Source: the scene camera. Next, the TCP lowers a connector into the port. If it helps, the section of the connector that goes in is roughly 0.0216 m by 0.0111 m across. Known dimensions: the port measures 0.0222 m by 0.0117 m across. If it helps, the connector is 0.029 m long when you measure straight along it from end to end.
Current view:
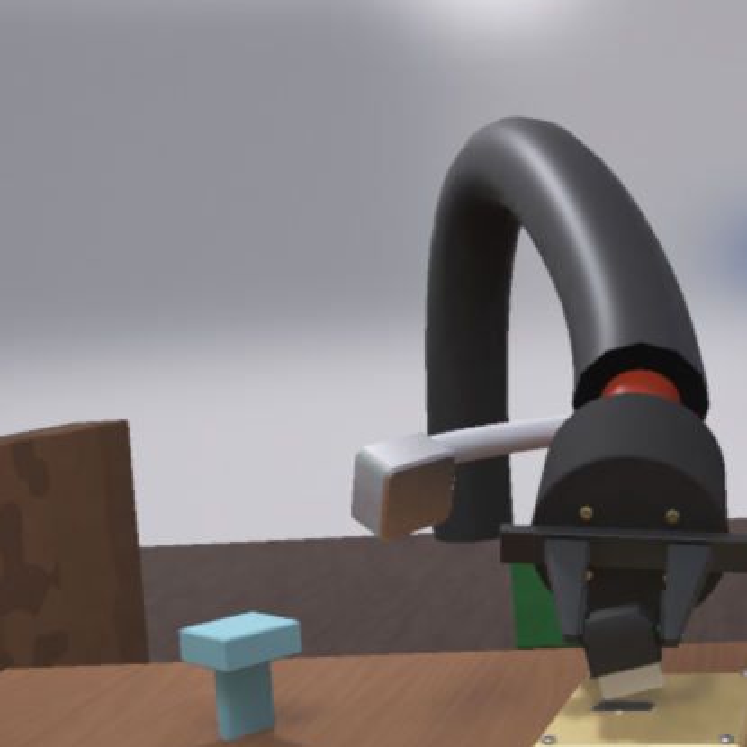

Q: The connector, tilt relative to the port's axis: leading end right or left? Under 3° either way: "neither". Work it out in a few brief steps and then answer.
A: Leading end at [634, 688]
20 mm back along its center line: [620, 635]
If it were straight, that would be at [630, 633]
The difference has a component of 10.3 px left
At about 2.8 px/mm, that's 10.3 / 2.8 = 3.7 mm
Its tail end leans asin(3.7 / 20) = 11° that way, so its leading end points right
=> Right
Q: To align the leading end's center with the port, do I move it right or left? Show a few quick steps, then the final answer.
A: Leading end at [634, 688], port at [623, 705]
Gap along the axis ≈ 6.2 mm
Pushed straight in, it lands at [635, 705]
Its miss has a component of 11.5 px right
Scale that way ≈ 2.78 px/mm
Offset = 11.5 / 2.78 = 4.1 mm
=> Left
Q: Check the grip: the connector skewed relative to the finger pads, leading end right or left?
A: Right
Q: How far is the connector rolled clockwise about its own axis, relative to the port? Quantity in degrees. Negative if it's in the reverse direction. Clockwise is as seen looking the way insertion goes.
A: -8
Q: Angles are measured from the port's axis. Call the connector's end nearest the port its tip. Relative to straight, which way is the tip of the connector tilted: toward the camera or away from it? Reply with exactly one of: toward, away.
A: away
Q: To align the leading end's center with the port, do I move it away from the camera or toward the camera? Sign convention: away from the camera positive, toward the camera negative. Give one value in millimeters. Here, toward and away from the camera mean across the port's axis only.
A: 0.0
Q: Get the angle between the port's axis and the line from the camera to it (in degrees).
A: 73°
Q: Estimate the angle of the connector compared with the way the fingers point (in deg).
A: 74°
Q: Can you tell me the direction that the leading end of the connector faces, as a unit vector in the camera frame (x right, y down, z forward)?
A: [0.25, 0.96, 0.11]
